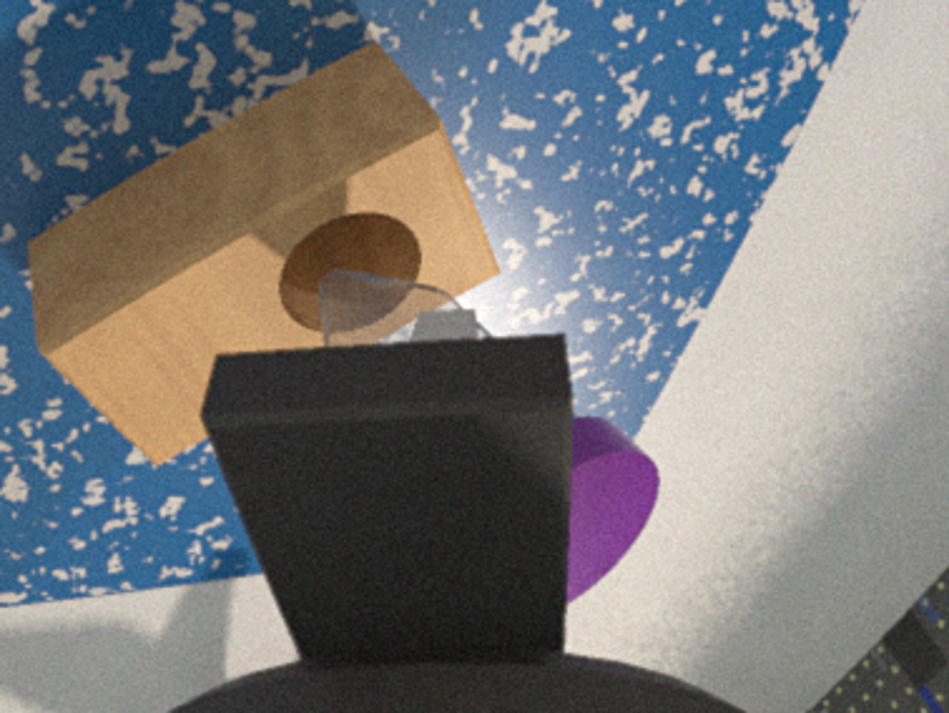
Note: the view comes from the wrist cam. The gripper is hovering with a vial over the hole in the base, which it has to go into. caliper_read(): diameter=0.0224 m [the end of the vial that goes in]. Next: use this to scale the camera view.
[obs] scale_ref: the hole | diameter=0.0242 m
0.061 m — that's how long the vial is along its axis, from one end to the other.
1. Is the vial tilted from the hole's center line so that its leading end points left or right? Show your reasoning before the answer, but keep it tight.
Leading end at [334, 284]
50 mm back along its center line: [517, 483]
If it were straight, that would be at [458, 528]
The difference has a component of 73.1 px right
At about 8.11 px/mm, that's 73.1 / 8.11 = 9.0 mm
Its rear end leans asin(9.0 / 50) = 10° that way, so its leading end points left
Answer: Left

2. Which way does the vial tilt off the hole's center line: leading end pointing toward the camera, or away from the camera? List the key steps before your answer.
If it were straight, the vial would be seen about 42° from end-on
It's seen about 41° from end-on
Its rear end leans 42 - 41 = 1° toward the camera, so its leading end points away from the camera
Answer: Away

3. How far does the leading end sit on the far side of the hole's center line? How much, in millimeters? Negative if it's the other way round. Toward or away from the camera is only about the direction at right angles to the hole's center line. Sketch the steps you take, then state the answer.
Leading end at [334, 284], hole at [351, 275]
Gap along the axis ≈ 1.8 mm
Pushed straight in, it lands at [330, 277]
Its miss has a component of 7.4 px toward the camera
Scale that way ≈ 4.64 px/mm
Offset = 7.4 / 4.64 = 1.6 mm
Answer: -1.6
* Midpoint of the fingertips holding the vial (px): [456, 400]
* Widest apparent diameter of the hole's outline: 150 px
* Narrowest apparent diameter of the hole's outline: 111 px
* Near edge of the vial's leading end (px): [327, 272]
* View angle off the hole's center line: 42°
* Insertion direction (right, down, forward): [-0.39, -0.69, 0.61]
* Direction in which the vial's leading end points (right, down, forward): [-0.54, -0.57, 0.62]
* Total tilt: 11°
